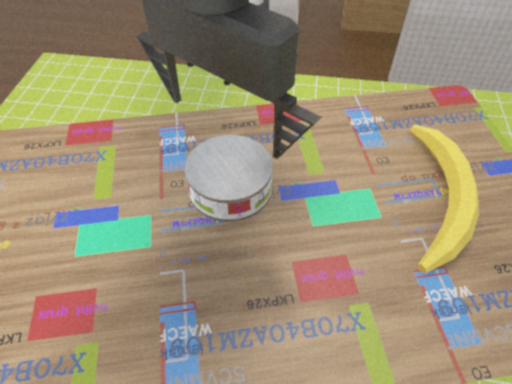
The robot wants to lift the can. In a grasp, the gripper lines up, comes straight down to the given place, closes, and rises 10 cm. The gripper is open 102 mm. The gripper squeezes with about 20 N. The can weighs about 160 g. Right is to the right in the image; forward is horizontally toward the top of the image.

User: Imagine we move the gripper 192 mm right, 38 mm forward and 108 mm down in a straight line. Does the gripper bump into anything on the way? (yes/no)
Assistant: yes
